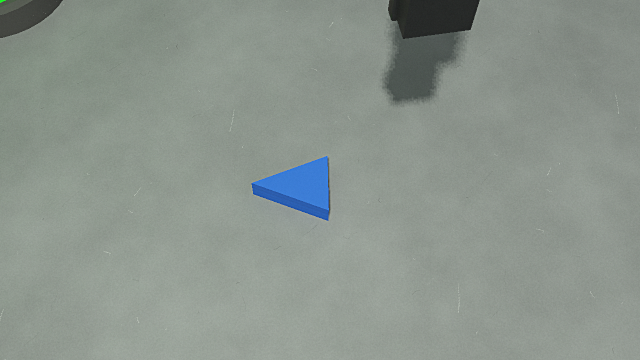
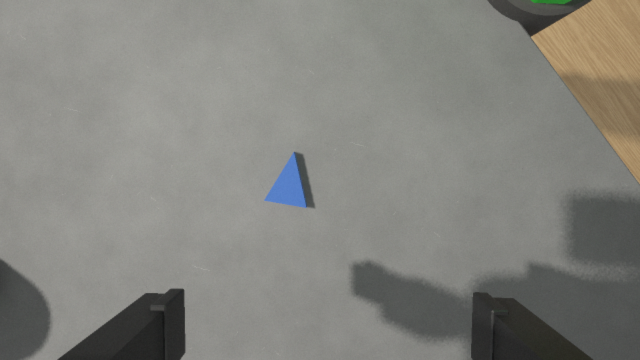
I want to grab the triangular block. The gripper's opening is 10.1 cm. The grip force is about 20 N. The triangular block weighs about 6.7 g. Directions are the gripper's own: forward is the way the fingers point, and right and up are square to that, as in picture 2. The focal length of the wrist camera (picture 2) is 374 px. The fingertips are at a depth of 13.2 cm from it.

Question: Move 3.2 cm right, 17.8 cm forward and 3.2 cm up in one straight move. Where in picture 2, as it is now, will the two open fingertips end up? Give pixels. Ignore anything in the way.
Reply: [305, 187] and [428, 188]

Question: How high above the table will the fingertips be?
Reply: -2.4 cm

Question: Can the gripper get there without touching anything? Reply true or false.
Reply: false
